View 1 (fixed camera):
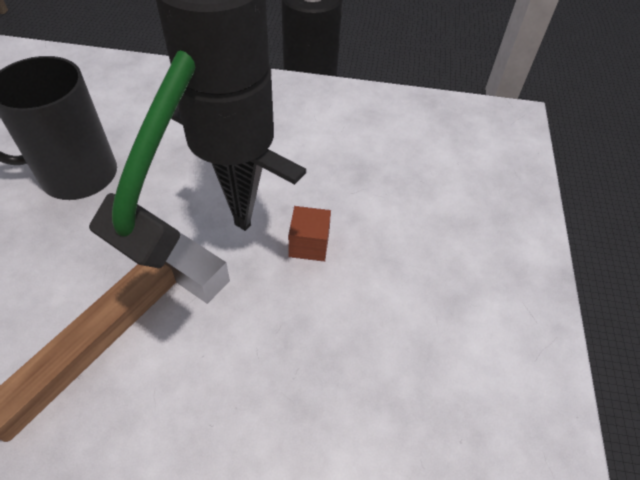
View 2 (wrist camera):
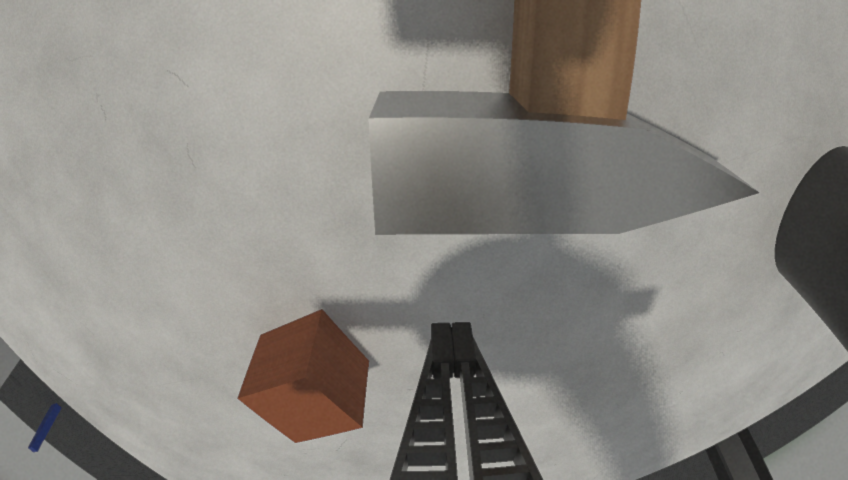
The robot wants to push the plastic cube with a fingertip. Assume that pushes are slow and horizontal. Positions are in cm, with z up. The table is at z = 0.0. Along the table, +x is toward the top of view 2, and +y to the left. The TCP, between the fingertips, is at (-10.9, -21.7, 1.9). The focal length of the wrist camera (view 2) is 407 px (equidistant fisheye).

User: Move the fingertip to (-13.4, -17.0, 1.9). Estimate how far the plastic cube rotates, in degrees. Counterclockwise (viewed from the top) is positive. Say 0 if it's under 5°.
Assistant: 0
